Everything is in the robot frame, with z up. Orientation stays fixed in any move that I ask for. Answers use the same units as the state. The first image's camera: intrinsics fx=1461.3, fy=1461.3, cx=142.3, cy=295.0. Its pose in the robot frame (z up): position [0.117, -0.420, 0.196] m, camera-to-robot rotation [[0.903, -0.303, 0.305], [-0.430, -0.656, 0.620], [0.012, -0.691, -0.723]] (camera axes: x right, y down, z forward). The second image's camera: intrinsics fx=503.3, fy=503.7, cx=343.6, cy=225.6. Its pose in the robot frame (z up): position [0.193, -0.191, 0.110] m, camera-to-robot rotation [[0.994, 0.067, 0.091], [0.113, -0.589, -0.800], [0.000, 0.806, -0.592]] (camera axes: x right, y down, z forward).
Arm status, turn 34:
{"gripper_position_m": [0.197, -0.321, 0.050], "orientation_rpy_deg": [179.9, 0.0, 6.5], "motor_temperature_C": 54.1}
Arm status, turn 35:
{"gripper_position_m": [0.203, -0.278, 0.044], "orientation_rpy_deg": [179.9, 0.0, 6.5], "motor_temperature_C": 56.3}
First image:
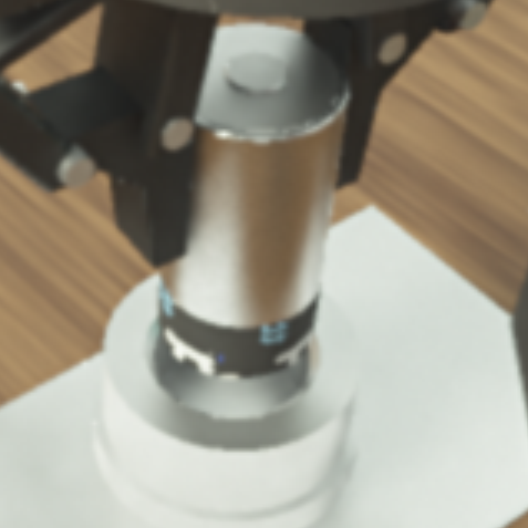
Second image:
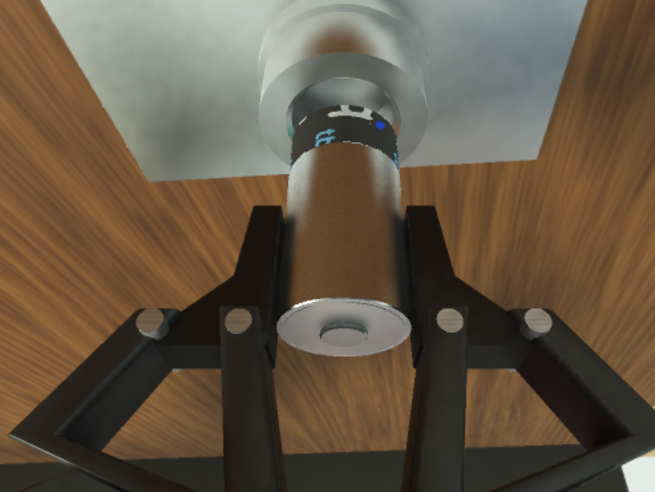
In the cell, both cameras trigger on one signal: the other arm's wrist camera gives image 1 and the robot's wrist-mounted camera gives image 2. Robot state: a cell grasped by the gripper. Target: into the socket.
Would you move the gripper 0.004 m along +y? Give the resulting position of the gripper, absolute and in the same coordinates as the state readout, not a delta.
[0.203, -0.274, 0.044]

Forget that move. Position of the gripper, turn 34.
[0.197, -0.321, 0.050]
